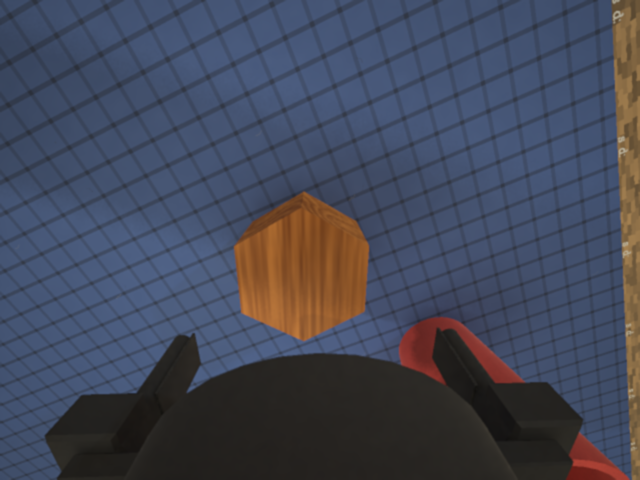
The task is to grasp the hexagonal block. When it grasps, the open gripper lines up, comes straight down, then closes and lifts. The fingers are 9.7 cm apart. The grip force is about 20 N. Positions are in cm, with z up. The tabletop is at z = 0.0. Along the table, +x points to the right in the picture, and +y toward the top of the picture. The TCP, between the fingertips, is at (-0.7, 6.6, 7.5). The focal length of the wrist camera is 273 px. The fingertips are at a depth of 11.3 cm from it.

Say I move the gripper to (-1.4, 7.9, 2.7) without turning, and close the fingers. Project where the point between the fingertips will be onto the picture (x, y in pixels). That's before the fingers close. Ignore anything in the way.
(303, 266)

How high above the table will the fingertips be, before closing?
2.7 cm

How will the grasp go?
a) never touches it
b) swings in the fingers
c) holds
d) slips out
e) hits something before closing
c

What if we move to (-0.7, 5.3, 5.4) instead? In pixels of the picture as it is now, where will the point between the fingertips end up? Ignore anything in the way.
(316, 337)

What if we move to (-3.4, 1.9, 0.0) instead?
(278, 326)

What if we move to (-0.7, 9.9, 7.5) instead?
(316, 275)

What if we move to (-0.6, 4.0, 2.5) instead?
(318, 323)

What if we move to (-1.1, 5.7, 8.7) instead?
(306, 387)

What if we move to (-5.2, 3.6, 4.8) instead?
(233, 356)

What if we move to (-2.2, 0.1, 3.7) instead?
(292, 388)

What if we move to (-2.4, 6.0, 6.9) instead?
(278, 347)
